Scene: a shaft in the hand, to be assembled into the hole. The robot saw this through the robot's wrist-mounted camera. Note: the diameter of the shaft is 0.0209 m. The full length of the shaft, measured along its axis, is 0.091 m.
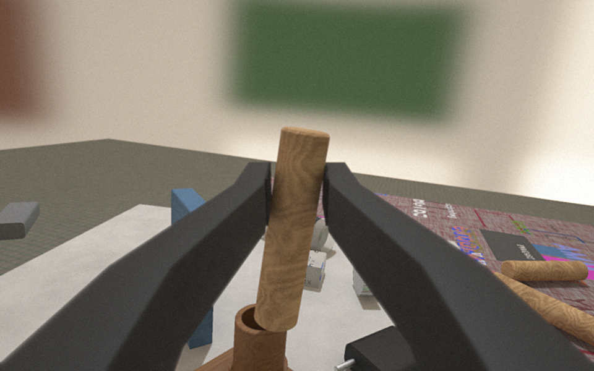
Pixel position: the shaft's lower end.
(275, 319)
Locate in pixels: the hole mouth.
(261, 317)
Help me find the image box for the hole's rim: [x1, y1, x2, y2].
[241, 306, 281, 330]
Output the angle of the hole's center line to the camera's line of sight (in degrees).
56
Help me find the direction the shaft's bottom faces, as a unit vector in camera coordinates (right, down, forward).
[-0.15, 0.96, 0.23]
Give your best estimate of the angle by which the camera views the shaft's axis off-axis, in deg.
56
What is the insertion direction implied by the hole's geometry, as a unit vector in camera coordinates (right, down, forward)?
[-0.08, 0.97, 0.24]
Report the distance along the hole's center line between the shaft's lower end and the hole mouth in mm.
9.4 mm
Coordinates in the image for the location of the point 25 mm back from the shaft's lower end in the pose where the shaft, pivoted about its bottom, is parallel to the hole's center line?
(279, 272)
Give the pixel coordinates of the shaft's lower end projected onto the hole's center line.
(262, 301)
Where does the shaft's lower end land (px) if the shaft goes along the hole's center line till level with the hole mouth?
(274, 336)
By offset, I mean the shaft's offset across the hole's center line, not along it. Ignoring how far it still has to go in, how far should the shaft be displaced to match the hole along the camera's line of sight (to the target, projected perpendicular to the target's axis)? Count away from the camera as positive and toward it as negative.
+14.6 mm
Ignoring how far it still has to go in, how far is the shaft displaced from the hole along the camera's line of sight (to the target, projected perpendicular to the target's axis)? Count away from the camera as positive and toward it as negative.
-14.6 mm
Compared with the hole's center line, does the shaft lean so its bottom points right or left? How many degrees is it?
4° left
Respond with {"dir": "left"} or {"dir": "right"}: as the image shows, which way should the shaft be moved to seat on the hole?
{"dir": "left"}
